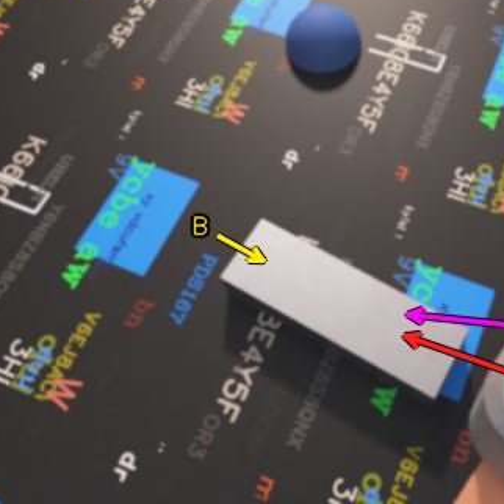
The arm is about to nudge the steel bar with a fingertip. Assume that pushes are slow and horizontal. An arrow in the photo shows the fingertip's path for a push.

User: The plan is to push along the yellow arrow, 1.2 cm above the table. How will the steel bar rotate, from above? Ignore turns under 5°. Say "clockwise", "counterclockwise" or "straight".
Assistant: straight
